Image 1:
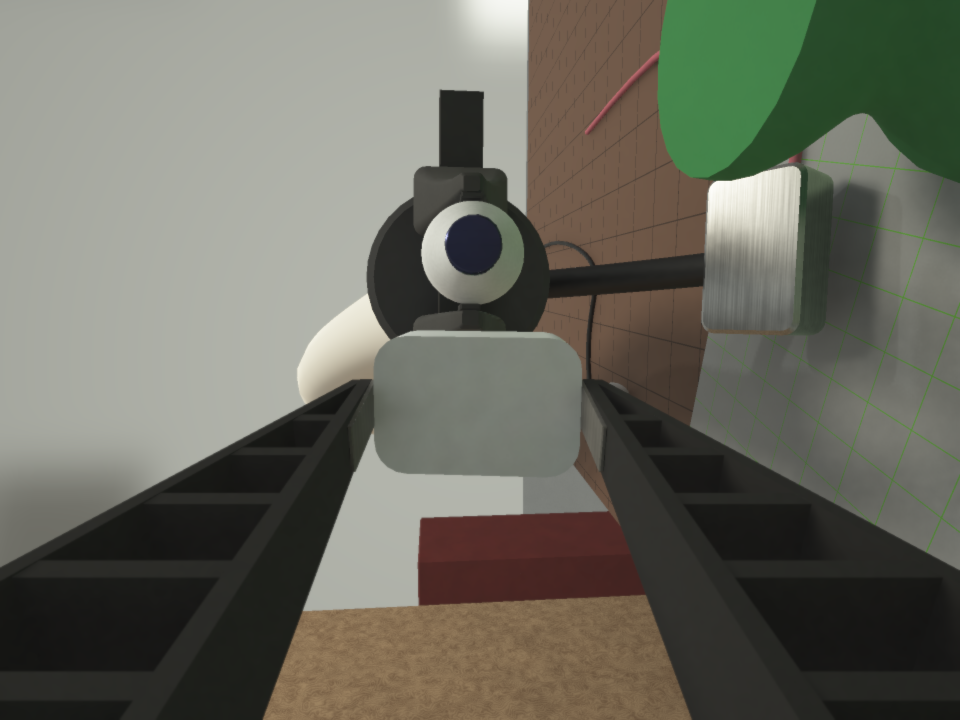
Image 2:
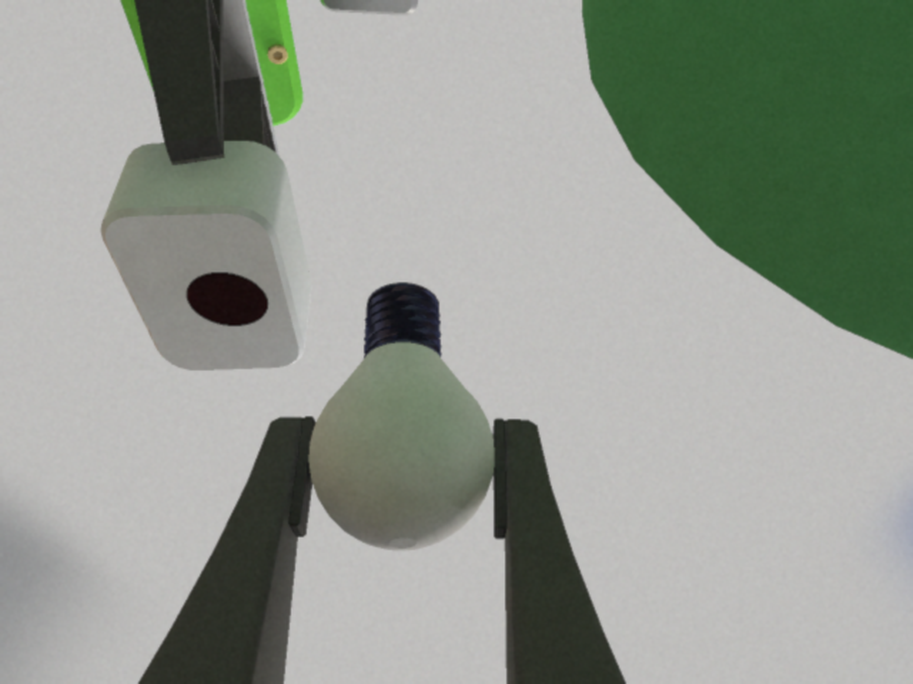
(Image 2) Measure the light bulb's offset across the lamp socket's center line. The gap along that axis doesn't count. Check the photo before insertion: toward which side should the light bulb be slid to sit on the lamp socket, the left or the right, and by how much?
The left, 27.2 mm
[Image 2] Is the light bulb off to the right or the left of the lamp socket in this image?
The right
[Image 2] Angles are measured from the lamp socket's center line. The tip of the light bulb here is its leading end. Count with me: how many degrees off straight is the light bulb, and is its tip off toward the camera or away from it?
4 degrees, toward the camera.
